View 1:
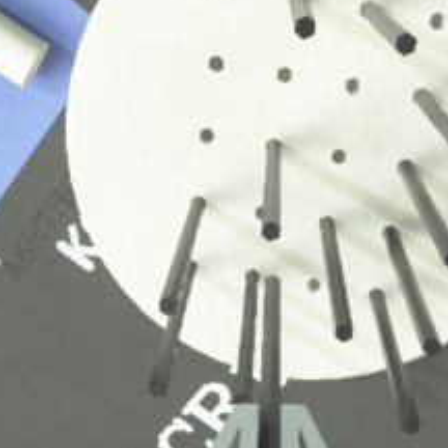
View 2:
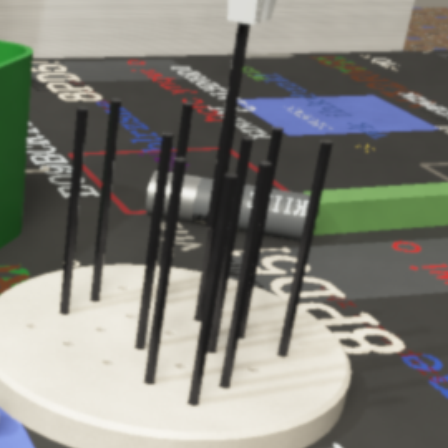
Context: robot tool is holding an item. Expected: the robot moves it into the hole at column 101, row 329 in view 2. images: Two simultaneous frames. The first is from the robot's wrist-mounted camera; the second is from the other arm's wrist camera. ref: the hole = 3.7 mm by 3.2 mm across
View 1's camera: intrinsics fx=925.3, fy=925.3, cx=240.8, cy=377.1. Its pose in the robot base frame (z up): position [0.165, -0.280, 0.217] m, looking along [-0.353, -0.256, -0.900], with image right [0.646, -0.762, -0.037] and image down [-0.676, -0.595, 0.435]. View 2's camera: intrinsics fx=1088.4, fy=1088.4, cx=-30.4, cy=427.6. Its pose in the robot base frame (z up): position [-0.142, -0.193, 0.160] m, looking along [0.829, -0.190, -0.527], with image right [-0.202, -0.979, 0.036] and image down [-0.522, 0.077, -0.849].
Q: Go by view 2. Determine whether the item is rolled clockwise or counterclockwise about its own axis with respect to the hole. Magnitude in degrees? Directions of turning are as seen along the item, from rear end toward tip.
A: Hard to tell from this view: somewhere between 2.0 deg clockwise and 28.0 deg counterclockwise. I'd look again from closer, or from another side.
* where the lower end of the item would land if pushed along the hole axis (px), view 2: (189, 364)
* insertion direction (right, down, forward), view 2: [-0.04, 0.85, 0.53]
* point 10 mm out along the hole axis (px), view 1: (285, 81)
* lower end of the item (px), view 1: (272, 282)
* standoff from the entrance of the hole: 42.4 mm
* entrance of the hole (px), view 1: (284, 74)

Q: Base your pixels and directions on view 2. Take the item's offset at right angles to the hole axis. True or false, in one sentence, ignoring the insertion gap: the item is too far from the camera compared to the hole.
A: False, it is not too far from the camera.
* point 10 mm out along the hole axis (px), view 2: (104, 299)
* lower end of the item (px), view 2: (211, 227)
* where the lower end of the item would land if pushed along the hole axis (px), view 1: (273, 219)
